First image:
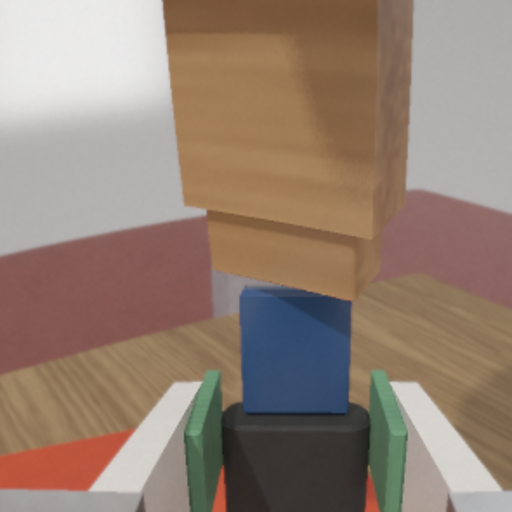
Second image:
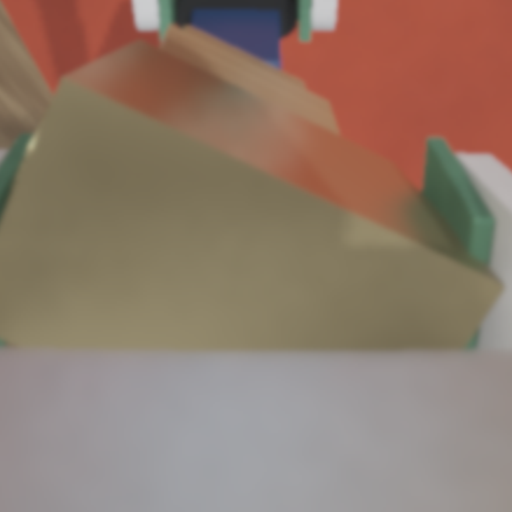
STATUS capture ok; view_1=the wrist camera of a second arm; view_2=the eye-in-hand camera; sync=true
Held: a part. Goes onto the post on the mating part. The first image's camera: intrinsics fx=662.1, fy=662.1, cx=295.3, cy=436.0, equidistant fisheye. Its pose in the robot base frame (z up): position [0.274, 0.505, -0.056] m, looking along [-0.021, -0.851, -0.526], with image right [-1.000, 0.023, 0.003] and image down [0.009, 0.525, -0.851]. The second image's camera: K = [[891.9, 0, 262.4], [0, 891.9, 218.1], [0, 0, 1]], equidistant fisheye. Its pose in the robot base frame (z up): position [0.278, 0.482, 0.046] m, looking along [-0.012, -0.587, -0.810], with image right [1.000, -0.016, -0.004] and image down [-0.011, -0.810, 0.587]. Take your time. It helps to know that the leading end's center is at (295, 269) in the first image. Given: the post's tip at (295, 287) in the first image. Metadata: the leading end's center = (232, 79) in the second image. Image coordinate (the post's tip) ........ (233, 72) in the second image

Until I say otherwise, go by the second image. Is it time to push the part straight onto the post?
No. Tilt the part's tail end 18 degrees away from the viewer, pivoting on its leading end. Twist it 26 degrees anticlockwise, as seen from its tail end. Then slide it straight on.

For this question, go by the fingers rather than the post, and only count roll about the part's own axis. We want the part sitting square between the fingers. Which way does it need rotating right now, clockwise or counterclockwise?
It needs rotating counterclockwise, by 26°.
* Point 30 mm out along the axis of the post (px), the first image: (295, 75)
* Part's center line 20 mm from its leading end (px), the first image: (291, 134)
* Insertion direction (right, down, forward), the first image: [0.00, 0.90, 0.43]
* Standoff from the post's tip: 3 mm
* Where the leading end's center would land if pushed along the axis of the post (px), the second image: (233, 70)
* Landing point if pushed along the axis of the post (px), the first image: (295, 287)

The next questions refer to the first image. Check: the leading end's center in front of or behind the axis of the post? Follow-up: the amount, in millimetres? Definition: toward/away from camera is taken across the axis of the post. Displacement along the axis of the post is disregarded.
0 mm

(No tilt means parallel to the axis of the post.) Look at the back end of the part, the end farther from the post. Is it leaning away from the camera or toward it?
Toward it

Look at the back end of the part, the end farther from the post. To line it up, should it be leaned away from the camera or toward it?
Away
